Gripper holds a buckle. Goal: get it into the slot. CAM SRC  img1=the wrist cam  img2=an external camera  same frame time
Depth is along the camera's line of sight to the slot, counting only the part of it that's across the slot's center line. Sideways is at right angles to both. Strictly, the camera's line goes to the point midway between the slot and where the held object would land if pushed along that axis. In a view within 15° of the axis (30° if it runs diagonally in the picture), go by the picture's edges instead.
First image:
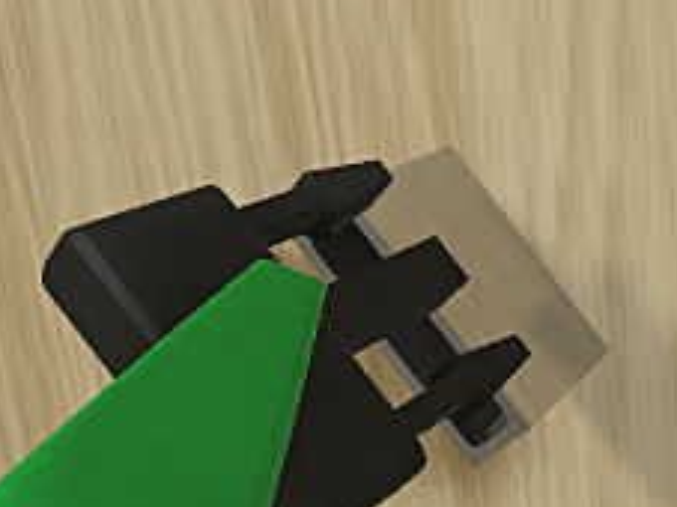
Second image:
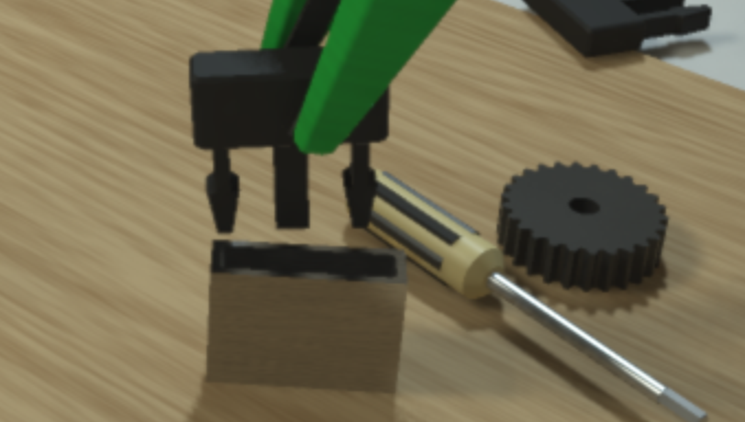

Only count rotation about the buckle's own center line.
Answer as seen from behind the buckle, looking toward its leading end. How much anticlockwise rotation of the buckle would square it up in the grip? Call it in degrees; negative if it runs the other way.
18
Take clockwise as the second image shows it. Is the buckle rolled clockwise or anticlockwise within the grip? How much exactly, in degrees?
18° clockwise
